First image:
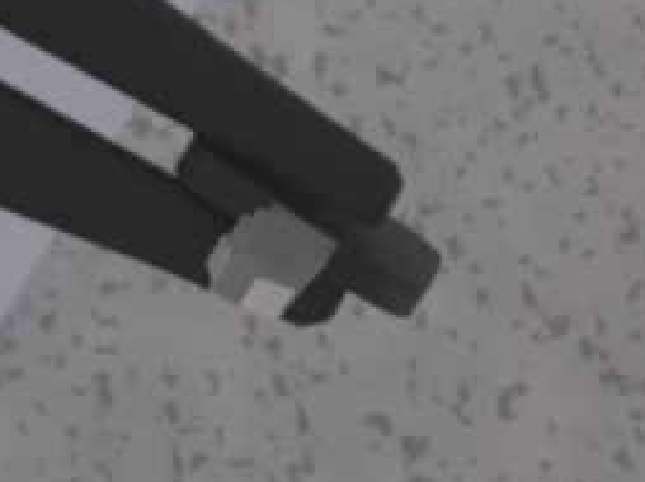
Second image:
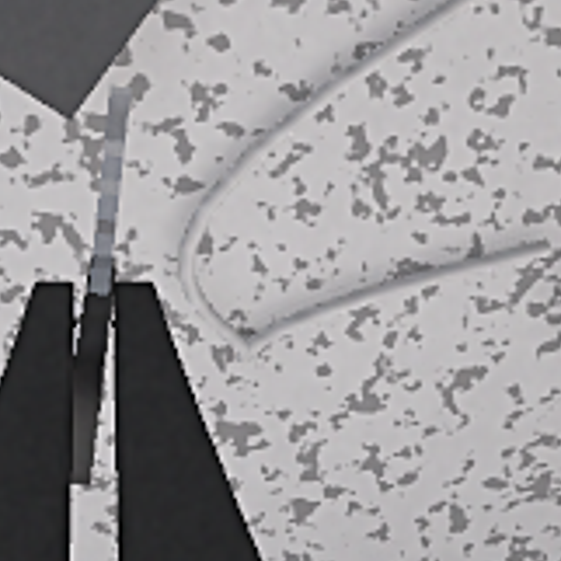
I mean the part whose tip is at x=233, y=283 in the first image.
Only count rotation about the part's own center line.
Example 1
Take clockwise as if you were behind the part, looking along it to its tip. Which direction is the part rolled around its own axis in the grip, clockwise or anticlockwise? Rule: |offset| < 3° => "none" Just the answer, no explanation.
Anticlockwise
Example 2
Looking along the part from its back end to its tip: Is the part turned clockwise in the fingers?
No
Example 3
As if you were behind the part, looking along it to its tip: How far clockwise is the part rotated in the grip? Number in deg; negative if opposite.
-4.4
